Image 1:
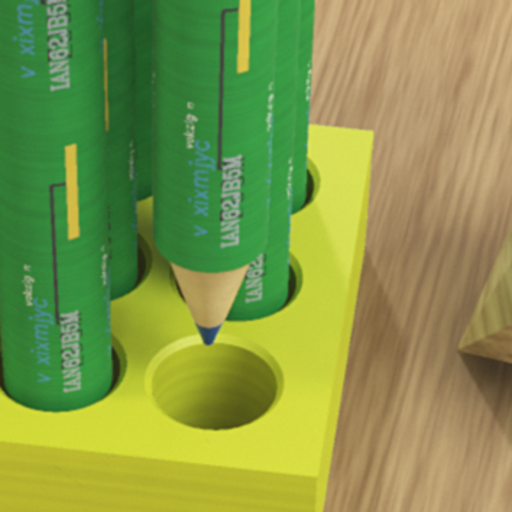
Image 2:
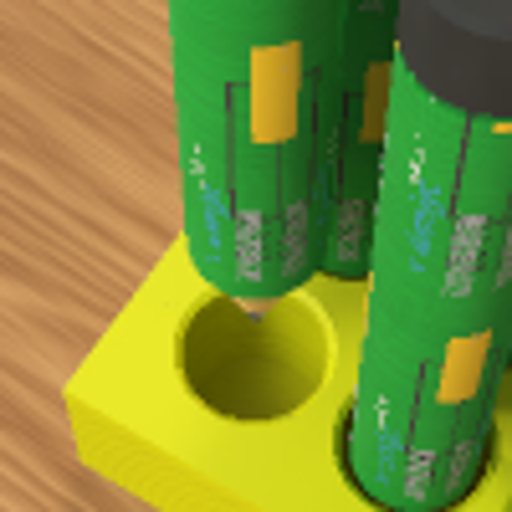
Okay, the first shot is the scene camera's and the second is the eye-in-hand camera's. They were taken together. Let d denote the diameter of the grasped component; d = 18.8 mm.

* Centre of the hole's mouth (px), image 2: [255, 348]
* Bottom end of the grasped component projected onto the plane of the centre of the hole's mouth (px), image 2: [257, 341]
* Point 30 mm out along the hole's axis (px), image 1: [216, 249]
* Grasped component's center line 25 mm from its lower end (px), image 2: [257, 231]
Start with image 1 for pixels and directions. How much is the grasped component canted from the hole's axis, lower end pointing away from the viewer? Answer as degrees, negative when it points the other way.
0
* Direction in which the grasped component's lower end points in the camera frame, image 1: [-0.04, 0.67, 0.74]
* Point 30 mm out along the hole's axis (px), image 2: [254, 253]
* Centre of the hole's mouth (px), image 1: [214, 381]
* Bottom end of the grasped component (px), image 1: [208, 341]
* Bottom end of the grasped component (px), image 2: [257, 314]
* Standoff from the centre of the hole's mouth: 9 mm
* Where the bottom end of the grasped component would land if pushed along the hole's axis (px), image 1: [207, 381]
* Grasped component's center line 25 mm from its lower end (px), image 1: [210, 228]
